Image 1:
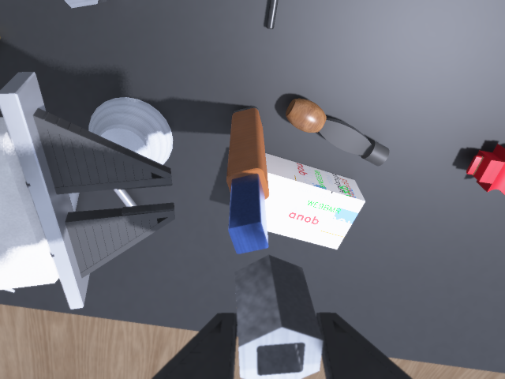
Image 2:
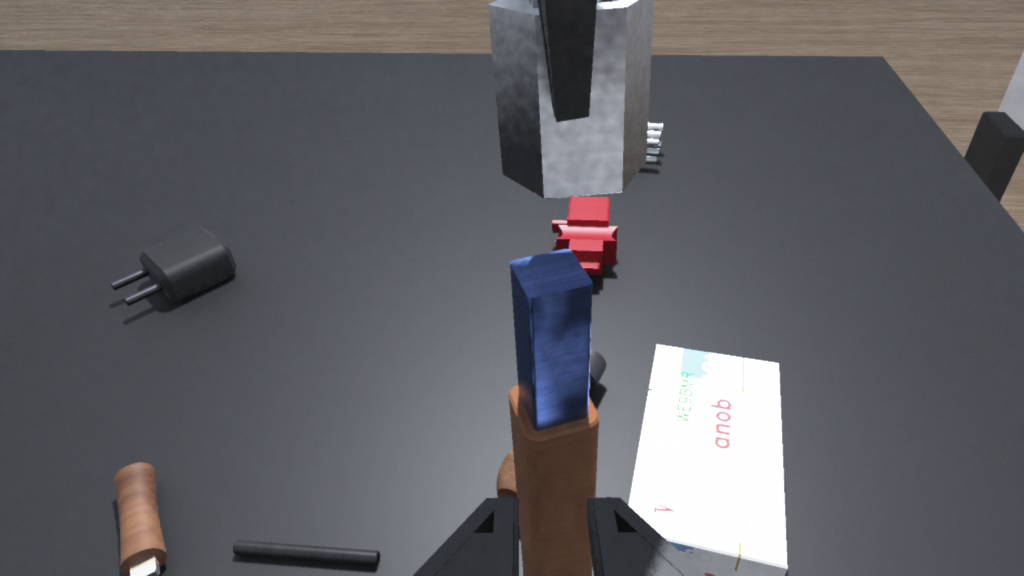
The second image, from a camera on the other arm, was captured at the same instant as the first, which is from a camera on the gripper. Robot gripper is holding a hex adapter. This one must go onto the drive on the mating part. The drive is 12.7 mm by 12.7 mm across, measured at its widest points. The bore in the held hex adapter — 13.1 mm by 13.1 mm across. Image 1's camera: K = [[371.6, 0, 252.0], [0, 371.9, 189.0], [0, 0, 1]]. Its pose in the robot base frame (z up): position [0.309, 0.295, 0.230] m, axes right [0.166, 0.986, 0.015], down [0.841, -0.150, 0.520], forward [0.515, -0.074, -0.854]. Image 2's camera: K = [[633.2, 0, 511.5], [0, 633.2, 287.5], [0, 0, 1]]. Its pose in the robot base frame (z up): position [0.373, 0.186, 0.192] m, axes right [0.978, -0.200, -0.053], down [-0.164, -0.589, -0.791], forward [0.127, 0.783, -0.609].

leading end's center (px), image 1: [268, 283]
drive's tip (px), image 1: [248, 238]
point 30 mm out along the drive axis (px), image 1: [249, 300]
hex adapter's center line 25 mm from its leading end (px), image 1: [278, 347]
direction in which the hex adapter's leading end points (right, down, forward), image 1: [-0.08, -0.50, 0.86]
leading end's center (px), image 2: [574, 169]
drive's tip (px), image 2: [550, 272]
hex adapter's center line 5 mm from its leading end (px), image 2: [573, 143]
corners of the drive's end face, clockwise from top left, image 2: [508, 261], [569, 248], [594, 284], [528, 299]
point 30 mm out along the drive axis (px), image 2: [546, 121]
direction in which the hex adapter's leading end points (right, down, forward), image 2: [0.07, 0.83, 0.56]
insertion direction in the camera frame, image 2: [0.05, 0.79, 0.61]
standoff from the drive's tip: 17.8 mm
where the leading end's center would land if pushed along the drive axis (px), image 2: [573, 251]
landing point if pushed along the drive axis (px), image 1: [266, 249]

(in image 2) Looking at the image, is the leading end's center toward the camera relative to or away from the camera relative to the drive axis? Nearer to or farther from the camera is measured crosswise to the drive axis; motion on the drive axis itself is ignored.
away

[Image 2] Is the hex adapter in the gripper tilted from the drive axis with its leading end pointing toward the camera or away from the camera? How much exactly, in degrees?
toward, 3.6°

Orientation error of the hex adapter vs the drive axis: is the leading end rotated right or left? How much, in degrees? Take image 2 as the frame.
right, 1.4°

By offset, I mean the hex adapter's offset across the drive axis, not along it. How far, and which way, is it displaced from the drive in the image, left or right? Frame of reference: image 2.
4.6 mm right

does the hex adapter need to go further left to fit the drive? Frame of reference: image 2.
yes

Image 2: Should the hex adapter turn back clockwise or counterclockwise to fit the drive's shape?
counterclockwise

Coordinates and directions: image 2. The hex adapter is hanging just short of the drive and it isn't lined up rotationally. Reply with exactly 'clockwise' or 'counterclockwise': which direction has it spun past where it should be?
clockwise

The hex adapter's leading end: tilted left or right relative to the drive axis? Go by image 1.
left
